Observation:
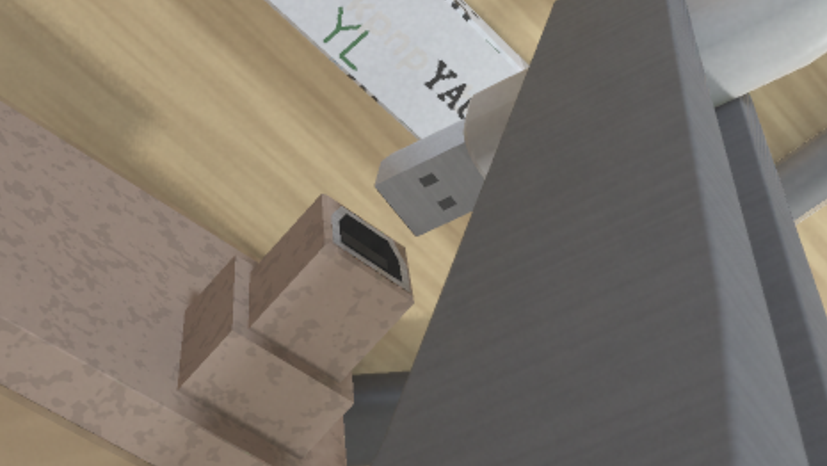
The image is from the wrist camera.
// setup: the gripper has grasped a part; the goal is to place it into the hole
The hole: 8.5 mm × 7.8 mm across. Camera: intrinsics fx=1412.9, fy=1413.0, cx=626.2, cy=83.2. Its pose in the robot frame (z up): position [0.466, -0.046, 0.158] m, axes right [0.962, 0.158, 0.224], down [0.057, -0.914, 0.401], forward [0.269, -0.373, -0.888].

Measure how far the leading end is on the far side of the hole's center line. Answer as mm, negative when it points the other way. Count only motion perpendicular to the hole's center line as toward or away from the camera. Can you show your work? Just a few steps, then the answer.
Leading end at (399, 192), hole at (369, 245)
Gap along the axis ≈ 6.3 mm
Pushed straight in, it lands at (361, 232)
Its miss has a component of 4.4 px away from the camera
Scale that way ≈ 3.24 px/mm
Offset = 4.4 / 3.24 = 1.4 mm
Final answer: 1.4
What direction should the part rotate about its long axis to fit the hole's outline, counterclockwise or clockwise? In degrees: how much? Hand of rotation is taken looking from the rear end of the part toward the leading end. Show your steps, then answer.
Across its leading end, its midline runs from (377, 166) to (419, 217)
Matched to the hole, that would run from (377, 167) to (419, 216)
So it's rolled about 2° clockwise
Final answer: counterclockwise, 2°
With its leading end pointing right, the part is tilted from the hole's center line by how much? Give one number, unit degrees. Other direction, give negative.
-20
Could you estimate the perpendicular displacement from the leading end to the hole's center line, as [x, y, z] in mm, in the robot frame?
[0.8, -0.5, 1.8]
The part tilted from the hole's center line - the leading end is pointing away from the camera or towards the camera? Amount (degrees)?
away, 10°
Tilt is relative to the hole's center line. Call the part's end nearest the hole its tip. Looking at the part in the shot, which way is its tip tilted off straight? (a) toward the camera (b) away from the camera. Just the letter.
b
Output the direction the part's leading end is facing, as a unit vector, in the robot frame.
[-0.74, -0.62, -0.28]
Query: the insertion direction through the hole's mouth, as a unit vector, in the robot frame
[-0.57, -0.82, 0.00]
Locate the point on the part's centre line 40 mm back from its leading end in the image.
(721, 38)
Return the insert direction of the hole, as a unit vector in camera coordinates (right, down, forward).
[-0.68, 0.72, 0.15]
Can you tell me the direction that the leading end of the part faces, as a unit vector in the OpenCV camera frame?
[-0.87, 0.41, 0.28]
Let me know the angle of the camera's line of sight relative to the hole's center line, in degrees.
69°
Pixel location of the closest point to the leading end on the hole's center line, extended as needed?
(406, 204)
